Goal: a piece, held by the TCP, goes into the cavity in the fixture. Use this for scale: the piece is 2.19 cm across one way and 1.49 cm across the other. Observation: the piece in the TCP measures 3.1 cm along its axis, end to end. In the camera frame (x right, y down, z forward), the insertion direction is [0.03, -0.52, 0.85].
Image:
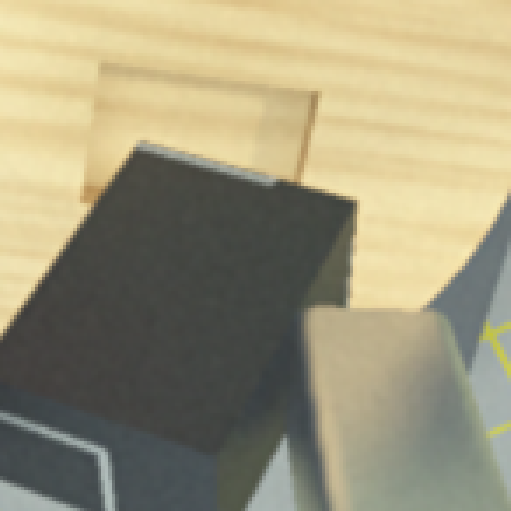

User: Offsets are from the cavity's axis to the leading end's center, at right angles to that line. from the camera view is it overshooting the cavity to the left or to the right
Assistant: to the right
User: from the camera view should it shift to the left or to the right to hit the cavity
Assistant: to the left
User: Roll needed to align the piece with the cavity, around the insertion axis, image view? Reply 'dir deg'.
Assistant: cw 7
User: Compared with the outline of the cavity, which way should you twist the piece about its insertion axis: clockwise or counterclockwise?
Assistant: Twist it clockwise.
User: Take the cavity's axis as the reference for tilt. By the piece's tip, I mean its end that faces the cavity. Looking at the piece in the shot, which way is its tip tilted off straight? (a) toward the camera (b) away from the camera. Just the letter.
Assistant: a
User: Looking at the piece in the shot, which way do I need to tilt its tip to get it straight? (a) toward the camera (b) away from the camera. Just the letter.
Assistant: b
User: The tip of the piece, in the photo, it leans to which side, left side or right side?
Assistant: right
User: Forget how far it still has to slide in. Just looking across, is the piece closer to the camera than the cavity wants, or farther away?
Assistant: farther away
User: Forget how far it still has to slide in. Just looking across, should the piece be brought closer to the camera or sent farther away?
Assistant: closer
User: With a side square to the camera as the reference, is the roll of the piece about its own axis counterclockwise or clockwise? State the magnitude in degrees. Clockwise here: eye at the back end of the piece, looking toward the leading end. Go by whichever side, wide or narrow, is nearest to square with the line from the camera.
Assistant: counterclockwise, 22 degrees
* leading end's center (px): (246, 227)
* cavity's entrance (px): (197, 148)
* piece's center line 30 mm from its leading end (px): (106, 456)
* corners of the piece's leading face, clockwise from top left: (139, 139), (359, 199), (349, 312), (147, 250)
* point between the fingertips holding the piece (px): (140, 368)
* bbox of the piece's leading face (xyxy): [139, 139, 359, 312]
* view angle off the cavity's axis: 23 degrees
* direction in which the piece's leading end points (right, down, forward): [0.44, -0.70, 0.56]
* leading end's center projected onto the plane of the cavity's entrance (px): (238, 155)
